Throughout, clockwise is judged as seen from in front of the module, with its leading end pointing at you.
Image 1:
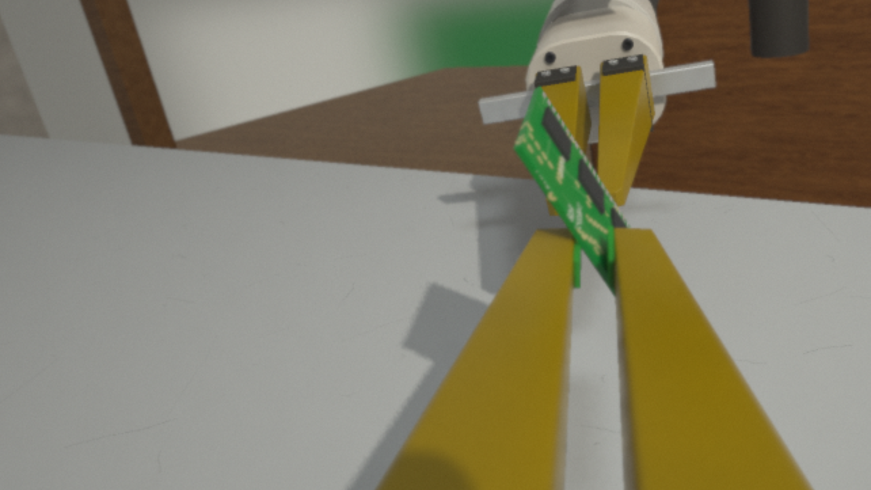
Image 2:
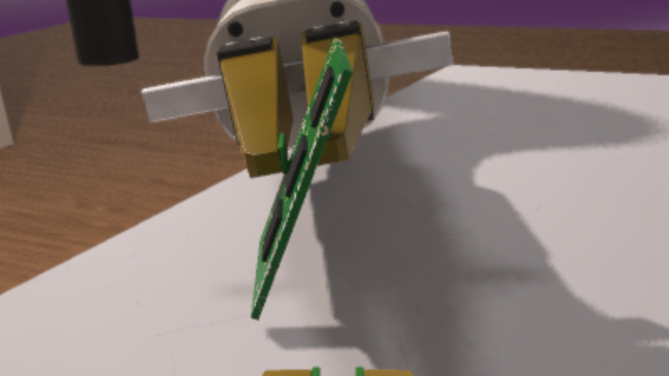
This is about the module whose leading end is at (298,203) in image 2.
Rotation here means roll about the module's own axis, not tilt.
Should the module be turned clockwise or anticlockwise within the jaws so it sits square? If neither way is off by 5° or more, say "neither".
anticlockwise

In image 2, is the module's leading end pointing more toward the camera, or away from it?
toward
